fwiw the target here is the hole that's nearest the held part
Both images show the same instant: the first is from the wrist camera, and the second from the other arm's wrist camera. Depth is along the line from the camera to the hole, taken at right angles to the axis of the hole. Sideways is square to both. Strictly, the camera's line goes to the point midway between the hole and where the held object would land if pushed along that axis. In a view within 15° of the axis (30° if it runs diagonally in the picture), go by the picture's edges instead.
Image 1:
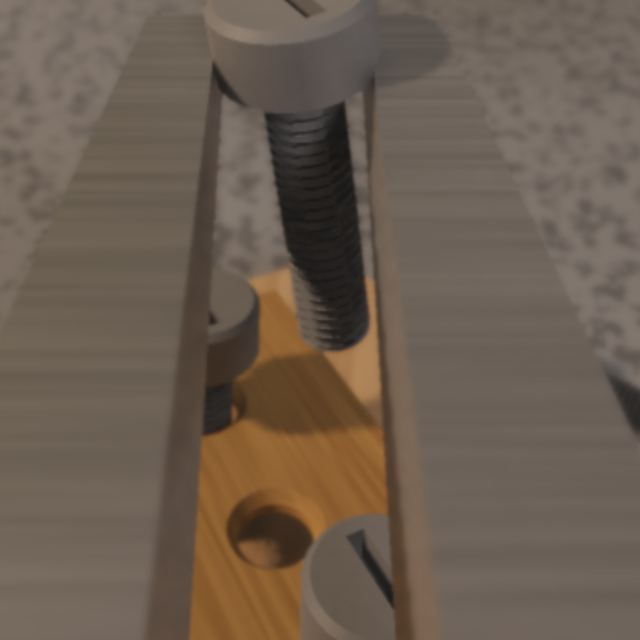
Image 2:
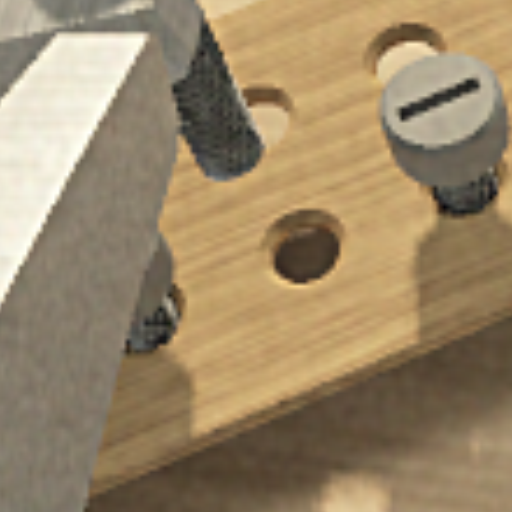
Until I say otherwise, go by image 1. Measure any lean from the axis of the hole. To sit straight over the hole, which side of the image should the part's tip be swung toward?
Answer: Left
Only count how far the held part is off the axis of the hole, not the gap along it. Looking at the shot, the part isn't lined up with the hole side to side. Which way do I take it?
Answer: Left
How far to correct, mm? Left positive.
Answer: 5.9 mm
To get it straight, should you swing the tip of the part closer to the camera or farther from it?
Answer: closer
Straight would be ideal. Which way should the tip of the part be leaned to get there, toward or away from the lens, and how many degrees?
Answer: Toward the lens, 6°
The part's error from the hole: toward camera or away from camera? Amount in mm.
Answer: Away from camera, 0.7 mm.
